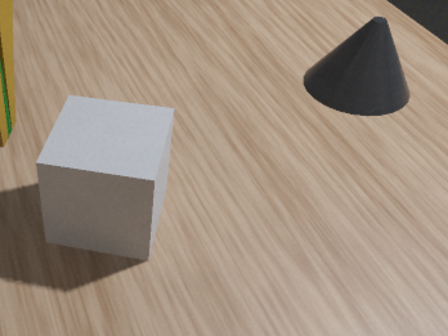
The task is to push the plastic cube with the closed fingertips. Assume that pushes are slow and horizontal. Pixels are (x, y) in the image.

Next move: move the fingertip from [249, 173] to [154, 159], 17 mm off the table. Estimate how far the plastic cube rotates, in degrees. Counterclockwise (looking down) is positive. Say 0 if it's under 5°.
8
